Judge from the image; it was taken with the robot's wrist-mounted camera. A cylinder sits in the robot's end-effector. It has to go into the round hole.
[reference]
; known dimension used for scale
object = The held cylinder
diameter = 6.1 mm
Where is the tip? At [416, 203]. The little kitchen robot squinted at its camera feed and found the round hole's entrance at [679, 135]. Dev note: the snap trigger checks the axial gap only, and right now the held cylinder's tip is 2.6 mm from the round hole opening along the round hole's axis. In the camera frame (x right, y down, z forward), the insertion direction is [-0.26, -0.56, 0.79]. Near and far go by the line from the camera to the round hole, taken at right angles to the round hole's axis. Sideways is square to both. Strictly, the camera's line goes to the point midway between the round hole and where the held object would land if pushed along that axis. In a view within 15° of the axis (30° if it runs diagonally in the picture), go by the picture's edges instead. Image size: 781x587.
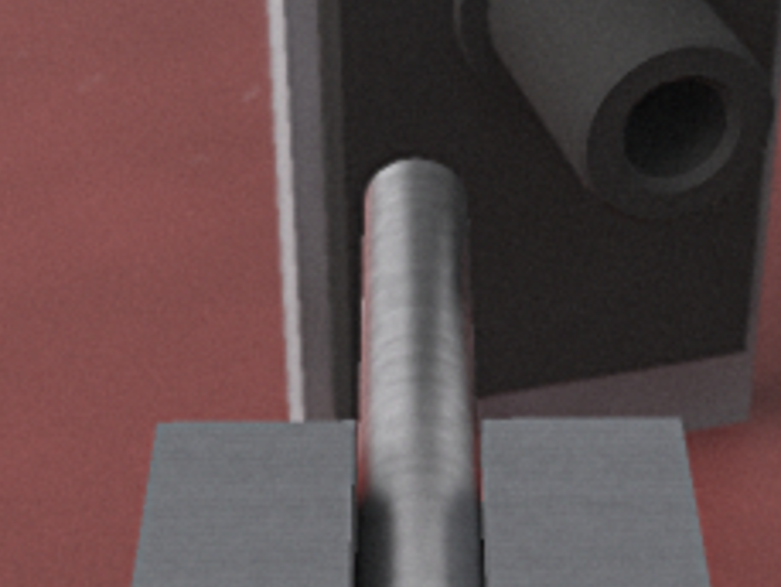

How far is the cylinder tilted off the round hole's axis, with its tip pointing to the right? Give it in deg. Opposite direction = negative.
13
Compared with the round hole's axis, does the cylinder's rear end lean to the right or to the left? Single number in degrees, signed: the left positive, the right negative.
13
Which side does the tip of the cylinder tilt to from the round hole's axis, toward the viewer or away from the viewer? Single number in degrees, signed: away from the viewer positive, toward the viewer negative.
8
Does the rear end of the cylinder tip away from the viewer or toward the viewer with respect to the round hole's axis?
toward
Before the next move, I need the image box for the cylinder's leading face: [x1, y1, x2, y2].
[365, 159, 466, 247]
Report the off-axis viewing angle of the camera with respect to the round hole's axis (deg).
37
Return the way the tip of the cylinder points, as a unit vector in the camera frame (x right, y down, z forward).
[0.01, -0.58, 0.81]
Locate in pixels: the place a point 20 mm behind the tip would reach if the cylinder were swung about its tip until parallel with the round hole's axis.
[518, 396]
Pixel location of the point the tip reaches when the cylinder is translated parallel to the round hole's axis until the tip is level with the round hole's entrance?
[404, 182]
